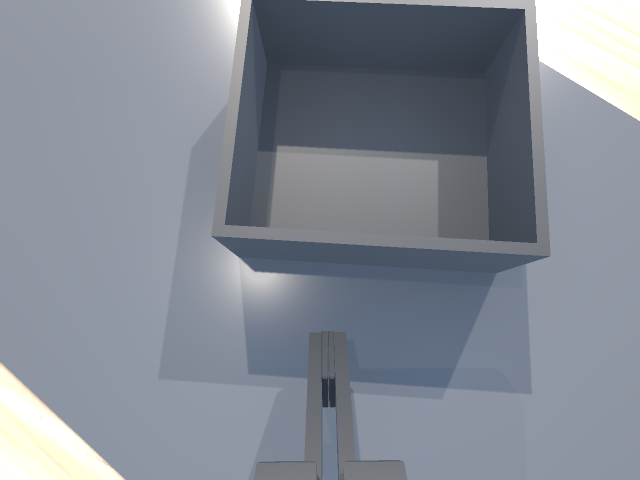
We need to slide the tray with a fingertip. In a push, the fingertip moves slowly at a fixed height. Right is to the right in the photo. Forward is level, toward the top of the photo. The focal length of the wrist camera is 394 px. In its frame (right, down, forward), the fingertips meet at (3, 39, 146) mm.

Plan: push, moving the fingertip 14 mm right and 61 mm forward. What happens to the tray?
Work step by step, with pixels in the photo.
The push goes from (327, 345) to (362, 188).
In the photo, it goes mostly up.
The center of mass is at (374, 144).
The push's line passes through the center of mass.
Pushing up, through the center of mass, slides it with almost no turn.
Answer: It slides along with almost no turn.

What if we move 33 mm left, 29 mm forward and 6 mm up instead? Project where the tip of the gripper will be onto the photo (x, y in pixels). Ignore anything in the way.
(239, 266)

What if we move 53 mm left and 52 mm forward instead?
(195, 211)

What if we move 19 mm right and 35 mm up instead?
(395, 350)
